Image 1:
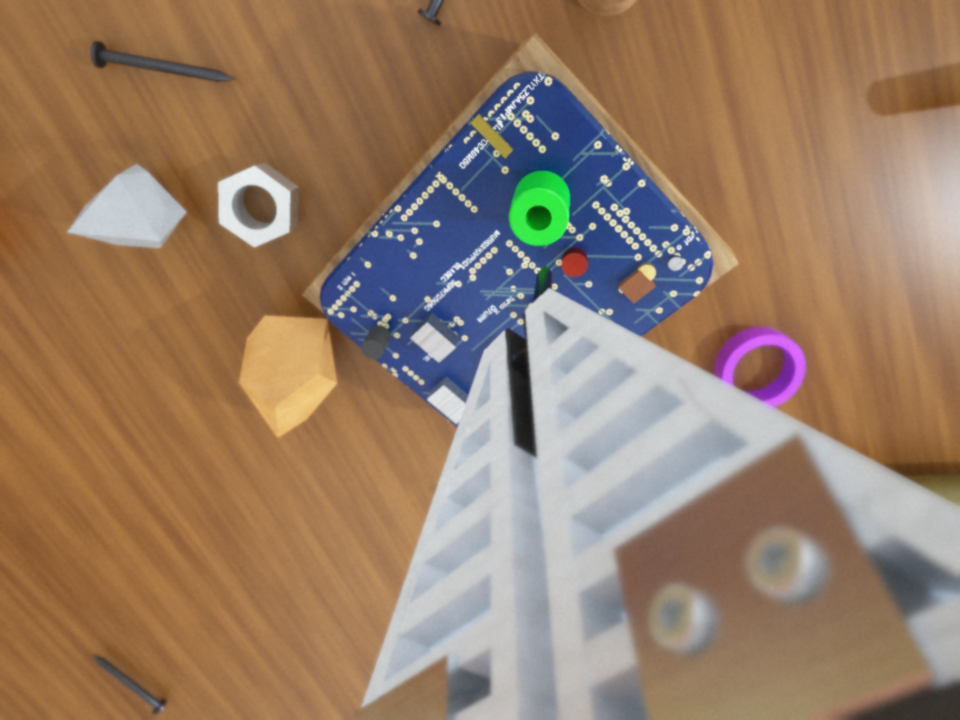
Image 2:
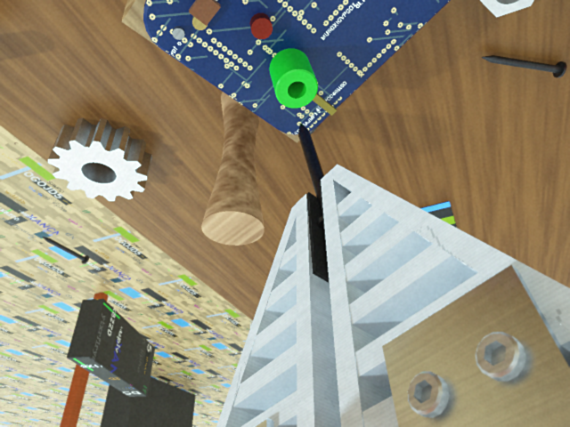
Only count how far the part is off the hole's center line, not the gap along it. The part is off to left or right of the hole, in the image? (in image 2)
Left
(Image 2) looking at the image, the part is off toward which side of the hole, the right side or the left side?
the left side
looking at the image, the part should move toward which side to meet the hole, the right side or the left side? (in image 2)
the right side
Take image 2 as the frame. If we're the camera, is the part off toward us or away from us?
toward us
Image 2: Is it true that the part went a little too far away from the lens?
No
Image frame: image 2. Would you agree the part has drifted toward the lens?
Yes
